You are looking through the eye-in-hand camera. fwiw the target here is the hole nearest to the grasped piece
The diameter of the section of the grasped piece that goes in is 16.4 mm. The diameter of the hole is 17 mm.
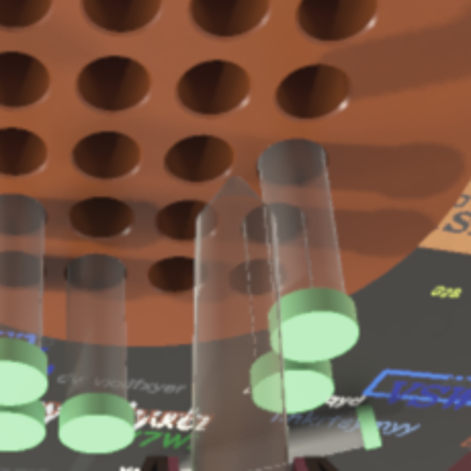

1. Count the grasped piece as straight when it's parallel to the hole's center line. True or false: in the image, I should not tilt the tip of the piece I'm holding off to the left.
False
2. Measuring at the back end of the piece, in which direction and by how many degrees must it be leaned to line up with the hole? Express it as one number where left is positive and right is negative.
-3°
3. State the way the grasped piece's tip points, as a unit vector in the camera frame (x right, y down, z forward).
[0.08, -0.74, 0.67]
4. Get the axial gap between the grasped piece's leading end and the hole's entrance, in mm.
32.8 mm
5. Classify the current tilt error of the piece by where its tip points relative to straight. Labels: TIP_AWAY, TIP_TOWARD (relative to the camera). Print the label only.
TIP_AWAY
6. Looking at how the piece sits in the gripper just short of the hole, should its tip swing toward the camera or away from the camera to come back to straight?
Its tip should swing 11° toward the camera.
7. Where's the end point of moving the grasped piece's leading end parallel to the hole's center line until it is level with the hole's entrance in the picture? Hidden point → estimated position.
[225, 77]
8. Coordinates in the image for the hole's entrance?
[213, 90]
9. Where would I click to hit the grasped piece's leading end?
[235, 183]
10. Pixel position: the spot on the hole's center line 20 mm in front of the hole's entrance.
[219, 153]
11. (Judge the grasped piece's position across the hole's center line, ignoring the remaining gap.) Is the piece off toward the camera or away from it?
toward
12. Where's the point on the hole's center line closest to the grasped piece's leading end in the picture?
[222, 196]
